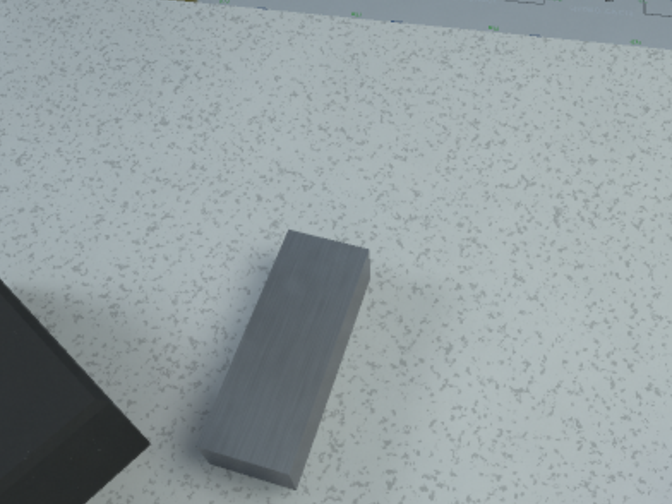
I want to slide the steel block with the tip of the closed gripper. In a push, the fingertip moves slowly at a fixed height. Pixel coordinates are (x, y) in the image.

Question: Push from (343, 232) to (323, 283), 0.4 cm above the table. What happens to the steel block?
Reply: It slides along with almost no turn.
